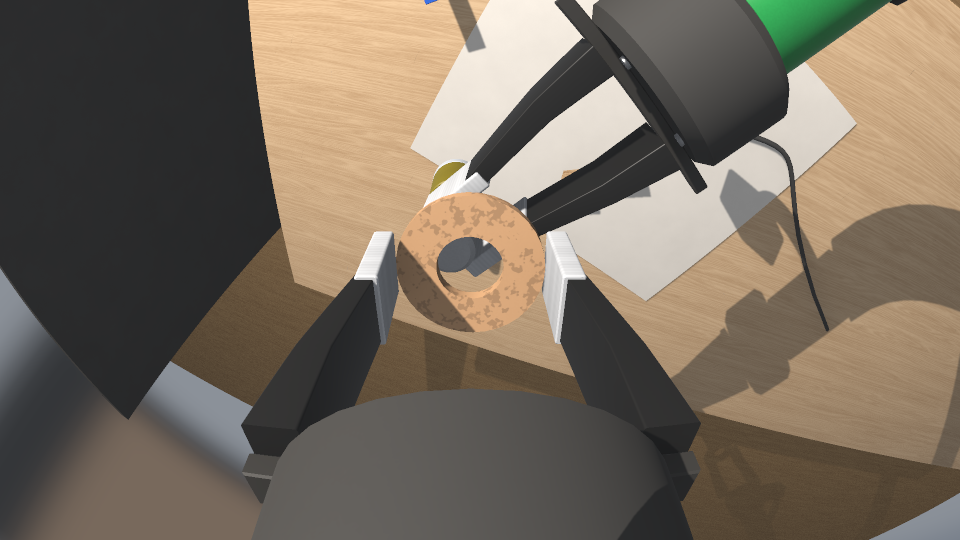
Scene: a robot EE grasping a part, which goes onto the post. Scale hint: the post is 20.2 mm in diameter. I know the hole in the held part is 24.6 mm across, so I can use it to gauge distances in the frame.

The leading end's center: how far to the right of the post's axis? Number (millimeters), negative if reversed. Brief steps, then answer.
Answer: Leading end at (470, 262), post at (450, 253)
Gap along the axis ≈ 11.5 mm
Pushed straight on, it lands at (470, 249)
Its miss has a component of 20.4 px to the right
Scale that way ≈ 2.53 px/mm
Offset = 20.4 / 2.53 = 8.1 mm
So: +8.1
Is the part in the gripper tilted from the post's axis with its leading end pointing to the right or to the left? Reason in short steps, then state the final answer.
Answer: Leading end at (470, 262)
10 mm back along its center line: (469, 274)
If it were straight, that would be at (470, 276)
The difference has a component of 1.8 px to the left
At about 2.83 px/mm, that's 1.8 / 2.83 = 0.6 mm
Its back end leans asin(0.6 / 10) = 3° that way, so its leading end points to the right
So: right
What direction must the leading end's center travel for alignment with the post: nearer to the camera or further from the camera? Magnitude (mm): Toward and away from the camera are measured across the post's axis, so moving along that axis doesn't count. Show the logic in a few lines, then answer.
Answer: Leading end at (470, 262), post at (450, 253)
Gap along the axis ≈ 11.5 mm
Pushed straight on, it lands at (470, 249)
Its miss has a component of 4.7 px nearer to the camera
Scale that way ≈ 2.26 px/mm
Offset = 4.7 / 2.26 = 2.1 mm
So: further, 2.1 mm
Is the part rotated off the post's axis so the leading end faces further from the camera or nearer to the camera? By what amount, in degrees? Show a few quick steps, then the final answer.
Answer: If it were straight, the part would be seen about 28° from end-on
It's seen about 24° from end-on
Its back end leans 28 - 24 = 4° nearer to the camera, so its leading end points further from the camera
So: further, 4 degrees
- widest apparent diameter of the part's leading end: 145 px
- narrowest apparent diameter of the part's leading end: 132 px
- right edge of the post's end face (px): (470, 253)
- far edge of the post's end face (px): (449, 270)
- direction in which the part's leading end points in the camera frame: [0.04, -0.42, 0.91]
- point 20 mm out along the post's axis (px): (448, 278)
